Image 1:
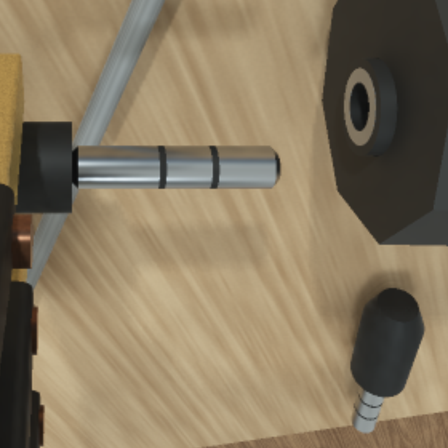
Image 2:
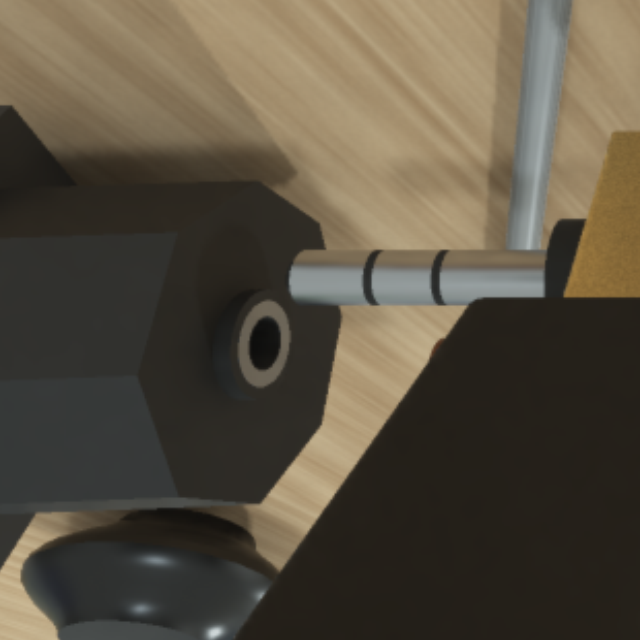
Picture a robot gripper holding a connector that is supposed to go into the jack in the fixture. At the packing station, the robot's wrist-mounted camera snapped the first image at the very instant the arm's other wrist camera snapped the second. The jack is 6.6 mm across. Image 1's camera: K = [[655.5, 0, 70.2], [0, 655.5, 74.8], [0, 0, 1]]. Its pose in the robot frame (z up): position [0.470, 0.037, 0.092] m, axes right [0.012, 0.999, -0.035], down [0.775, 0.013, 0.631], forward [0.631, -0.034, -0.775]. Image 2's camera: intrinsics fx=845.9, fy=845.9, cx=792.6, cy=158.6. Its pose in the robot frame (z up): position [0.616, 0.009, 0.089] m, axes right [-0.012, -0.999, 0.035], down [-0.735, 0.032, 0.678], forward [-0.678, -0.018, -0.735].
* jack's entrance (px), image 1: (359, 106)
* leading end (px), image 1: (276, 167)
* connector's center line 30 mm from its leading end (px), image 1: (71, 167)
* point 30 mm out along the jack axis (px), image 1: (136, 103)
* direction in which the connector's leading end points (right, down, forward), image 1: [1.00, 0.00, 0.00]
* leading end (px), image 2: (297, 277)
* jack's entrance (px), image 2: (265, 343)
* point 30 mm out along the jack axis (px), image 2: (509, 334)
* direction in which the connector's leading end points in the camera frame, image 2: [-1.00, 0.00, 0.00]
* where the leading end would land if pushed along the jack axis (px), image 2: (218, 280)
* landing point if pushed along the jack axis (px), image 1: (337, 168)
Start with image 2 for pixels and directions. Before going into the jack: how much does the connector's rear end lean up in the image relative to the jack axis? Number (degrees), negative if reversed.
-2
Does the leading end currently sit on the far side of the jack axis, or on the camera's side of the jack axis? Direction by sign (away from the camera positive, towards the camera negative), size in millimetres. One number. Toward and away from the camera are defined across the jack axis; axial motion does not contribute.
-9.5
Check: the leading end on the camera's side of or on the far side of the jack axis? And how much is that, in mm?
camera's side, 9.5 mm
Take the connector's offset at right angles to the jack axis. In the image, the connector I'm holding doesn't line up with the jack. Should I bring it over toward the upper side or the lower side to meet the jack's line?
lower
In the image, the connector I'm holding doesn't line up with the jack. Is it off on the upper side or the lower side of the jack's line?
upper
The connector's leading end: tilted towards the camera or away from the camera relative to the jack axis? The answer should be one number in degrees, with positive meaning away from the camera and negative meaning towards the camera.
1
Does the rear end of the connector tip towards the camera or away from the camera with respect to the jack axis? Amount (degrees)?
towards, 1°
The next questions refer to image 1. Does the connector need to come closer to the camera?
Yes.
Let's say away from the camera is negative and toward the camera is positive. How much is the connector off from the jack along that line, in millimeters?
-8.5 mm
